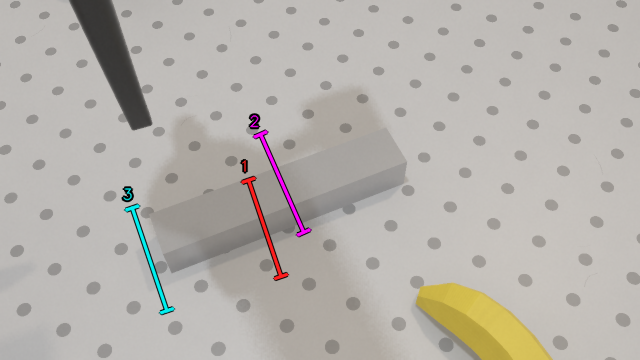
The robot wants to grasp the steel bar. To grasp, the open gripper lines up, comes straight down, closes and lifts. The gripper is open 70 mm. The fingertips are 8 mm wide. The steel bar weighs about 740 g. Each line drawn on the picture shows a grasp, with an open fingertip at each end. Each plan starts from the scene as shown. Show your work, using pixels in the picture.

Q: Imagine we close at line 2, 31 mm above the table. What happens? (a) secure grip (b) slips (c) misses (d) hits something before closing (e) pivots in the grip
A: Open fingertips: (260, 134) and (303, 232)
Way in: clear.
Between the pads: nothing. They close 7 mm short of it.
Answer: c

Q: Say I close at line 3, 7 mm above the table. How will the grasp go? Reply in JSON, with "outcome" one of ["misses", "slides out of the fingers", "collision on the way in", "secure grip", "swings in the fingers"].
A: Open fingertips: (132, 208) and (166, 310)
Way in: clear.
Between the pads: nothing. They close 4 mm to the side of it.
Answer: {"outcome": "misses"}
